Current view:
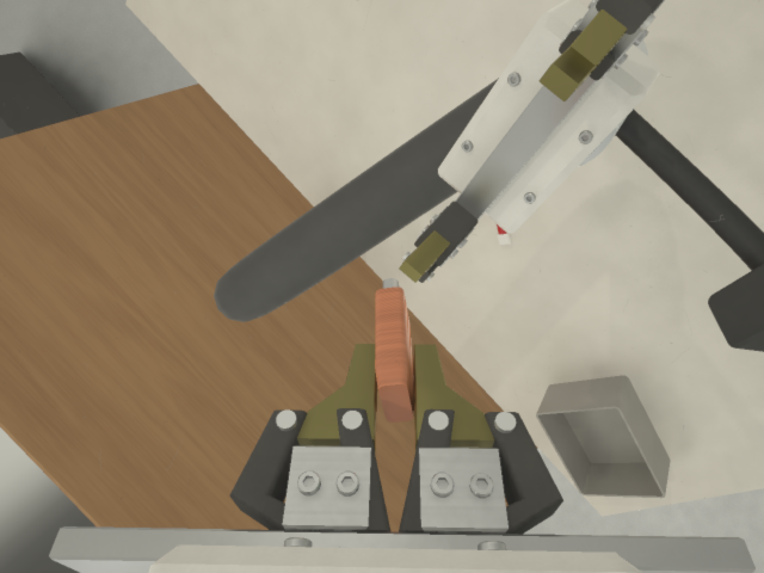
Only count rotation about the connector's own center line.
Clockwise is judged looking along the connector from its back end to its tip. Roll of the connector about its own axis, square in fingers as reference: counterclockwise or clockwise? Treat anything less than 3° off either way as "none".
counterclockwise

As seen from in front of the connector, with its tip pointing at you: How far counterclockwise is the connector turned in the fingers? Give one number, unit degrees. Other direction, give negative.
-8

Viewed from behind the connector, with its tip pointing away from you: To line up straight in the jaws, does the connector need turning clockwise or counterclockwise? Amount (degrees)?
clockwise, 8°
